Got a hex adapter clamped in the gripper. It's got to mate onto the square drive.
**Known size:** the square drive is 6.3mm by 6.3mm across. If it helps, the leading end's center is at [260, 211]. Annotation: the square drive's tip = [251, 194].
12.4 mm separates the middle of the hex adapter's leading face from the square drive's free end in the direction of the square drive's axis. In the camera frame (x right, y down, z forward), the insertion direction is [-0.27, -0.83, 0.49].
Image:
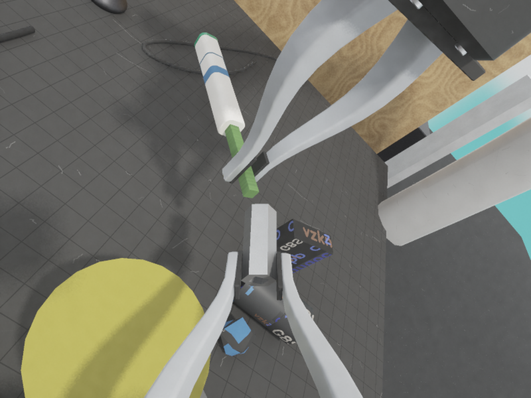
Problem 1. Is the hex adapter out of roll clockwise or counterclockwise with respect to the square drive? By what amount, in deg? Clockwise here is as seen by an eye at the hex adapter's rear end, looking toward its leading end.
Counterclockwise, 9.4 degrees
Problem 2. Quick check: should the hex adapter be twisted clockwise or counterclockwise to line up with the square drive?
clockwise
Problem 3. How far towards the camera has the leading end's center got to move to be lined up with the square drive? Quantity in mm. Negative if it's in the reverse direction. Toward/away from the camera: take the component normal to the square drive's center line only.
-2.3
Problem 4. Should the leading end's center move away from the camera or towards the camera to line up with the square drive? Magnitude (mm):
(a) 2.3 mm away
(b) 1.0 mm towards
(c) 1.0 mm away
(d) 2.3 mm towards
a
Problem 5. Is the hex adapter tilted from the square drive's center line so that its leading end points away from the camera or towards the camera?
Away
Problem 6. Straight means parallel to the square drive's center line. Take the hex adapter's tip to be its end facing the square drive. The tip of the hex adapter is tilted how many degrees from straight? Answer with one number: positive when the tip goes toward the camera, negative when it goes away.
-6.2°
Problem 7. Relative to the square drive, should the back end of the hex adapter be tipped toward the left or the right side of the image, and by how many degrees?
Toward the right side, 15.7 degrees
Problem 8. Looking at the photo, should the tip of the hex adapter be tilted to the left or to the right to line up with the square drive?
To the left.
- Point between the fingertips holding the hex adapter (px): [259, 257]
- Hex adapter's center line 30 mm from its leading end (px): [259, 268]
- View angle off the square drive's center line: 59.0 degrees
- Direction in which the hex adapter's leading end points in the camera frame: [0.02, -0.82, 0.57]
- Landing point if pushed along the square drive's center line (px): [254, 190]
